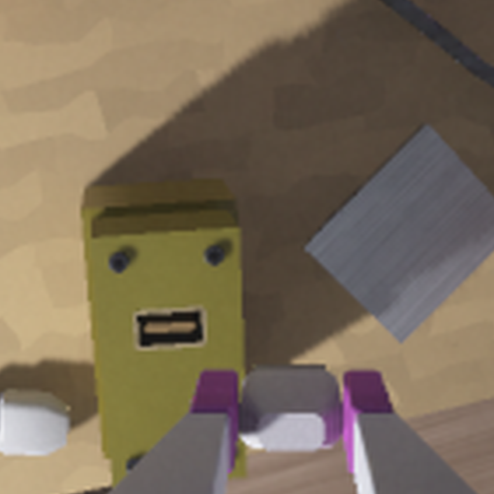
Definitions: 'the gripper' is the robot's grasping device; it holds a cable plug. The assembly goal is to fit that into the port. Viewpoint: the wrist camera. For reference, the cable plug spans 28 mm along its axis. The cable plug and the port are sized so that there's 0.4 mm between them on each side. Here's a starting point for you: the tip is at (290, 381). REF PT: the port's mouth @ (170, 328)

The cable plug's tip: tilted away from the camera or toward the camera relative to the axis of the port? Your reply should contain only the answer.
away
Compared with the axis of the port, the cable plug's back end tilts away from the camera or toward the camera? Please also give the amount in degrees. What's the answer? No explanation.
toward, 7°
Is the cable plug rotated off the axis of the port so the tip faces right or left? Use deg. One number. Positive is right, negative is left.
8
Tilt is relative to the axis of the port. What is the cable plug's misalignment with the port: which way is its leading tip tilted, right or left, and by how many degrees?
Right, 8 degrees
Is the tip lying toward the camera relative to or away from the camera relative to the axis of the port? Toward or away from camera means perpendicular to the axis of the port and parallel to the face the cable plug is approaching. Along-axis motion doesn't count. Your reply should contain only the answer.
away
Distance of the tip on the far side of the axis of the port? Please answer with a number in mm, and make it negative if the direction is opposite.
7.7
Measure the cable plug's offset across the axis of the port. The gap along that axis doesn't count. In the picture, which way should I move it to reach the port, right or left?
left
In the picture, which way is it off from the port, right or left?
right
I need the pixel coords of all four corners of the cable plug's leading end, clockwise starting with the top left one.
(254, 364), (325, 364), (324, 397), (254, 397)
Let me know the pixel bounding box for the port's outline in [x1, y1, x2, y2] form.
[136, 310, 203, 346]
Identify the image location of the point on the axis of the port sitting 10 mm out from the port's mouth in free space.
(173, 343)
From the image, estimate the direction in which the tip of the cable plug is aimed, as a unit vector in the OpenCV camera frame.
[0.10, -0.31, 0.95]
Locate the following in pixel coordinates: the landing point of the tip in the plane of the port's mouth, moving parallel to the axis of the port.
(264, 330)
